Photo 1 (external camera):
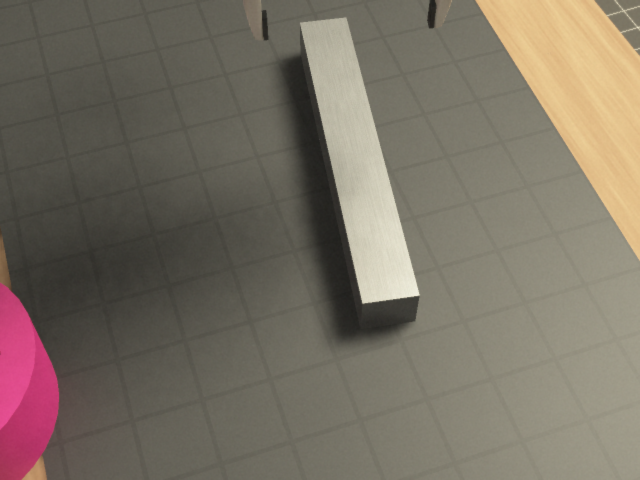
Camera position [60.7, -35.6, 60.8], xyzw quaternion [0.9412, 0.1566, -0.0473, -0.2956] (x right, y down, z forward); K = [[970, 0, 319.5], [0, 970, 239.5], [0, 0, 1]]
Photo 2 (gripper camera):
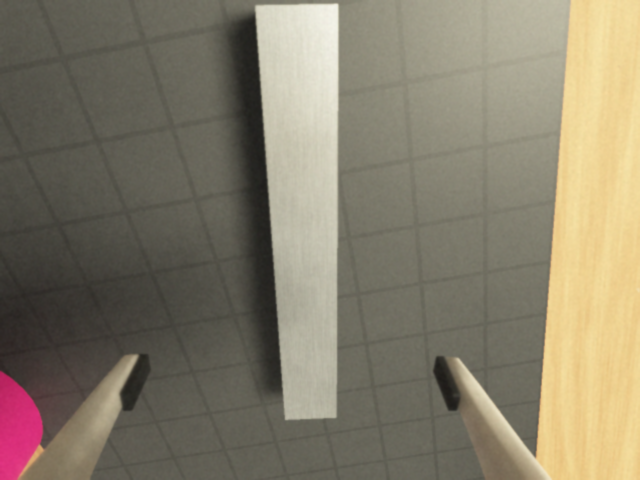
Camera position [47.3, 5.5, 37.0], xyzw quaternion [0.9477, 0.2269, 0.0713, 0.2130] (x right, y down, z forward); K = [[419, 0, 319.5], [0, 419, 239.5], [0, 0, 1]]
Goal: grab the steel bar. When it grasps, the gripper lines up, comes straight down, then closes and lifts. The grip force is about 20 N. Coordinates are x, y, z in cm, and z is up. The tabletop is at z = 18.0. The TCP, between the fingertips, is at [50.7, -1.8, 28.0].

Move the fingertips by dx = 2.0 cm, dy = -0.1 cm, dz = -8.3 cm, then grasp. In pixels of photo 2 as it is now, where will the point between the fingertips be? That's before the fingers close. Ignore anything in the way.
[335, 253]

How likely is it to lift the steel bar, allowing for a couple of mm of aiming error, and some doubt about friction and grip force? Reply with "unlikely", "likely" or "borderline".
likely
